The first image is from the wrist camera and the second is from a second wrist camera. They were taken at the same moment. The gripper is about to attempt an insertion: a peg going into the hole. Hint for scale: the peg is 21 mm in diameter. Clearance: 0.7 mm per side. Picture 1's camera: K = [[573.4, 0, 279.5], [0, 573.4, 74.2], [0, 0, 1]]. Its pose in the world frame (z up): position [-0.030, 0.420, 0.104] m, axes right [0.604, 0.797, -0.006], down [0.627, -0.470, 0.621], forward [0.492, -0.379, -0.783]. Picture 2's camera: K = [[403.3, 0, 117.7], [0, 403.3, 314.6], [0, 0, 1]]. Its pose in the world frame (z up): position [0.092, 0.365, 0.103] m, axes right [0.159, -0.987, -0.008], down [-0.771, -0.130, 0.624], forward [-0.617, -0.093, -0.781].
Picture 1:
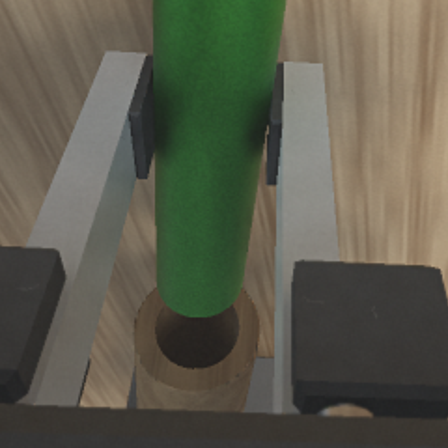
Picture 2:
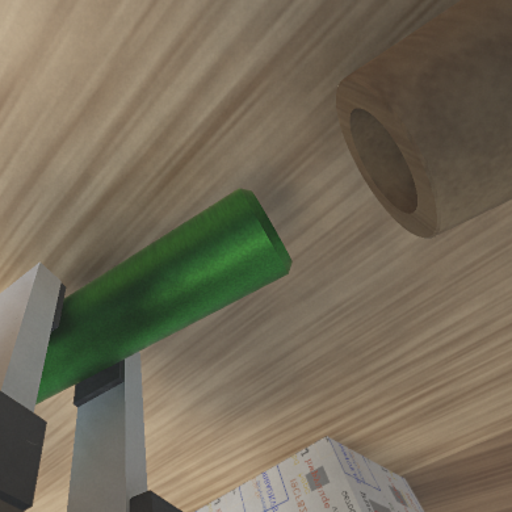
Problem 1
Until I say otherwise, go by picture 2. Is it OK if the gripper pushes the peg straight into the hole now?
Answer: Yes. It's lined up and straight, so guide it straight in.
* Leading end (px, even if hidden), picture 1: (200, 280)
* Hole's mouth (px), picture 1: (197, 326)
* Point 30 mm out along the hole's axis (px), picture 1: (202, 262)
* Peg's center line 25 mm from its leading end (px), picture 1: (204, 217)
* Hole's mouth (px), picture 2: (381, 162)
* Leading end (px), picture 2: (271, 226)
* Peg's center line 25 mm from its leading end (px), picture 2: (170, 284)
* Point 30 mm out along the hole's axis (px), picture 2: (236, 244)
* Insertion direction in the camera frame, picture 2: [0.81, -0.46, -0.37]
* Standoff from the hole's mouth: 22 mm
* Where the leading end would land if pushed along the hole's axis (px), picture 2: (381, 163)
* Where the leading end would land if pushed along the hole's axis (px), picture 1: (196, 326)
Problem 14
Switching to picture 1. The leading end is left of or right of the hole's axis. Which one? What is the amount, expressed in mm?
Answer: 0 mm
